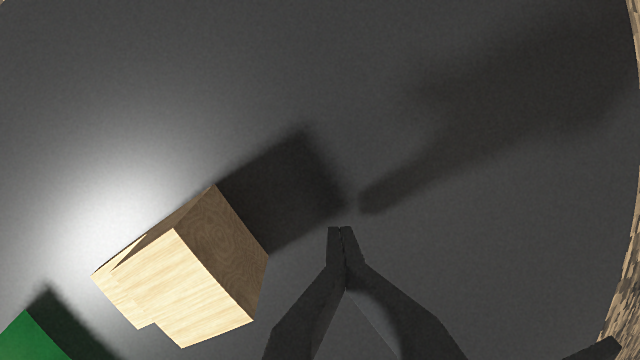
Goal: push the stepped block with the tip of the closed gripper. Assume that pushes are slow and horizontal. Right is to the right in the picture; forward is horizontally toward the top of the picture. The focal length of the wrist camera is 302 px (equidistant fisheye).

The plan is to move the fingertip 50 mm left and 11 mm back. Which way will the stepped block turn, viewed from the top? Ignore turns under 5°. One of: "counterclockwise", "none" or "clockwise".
none

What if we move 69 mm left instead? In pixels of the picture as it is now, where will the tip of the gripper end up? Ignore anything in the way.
(184, 237)

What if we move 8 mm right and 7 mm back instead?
(356, 253)
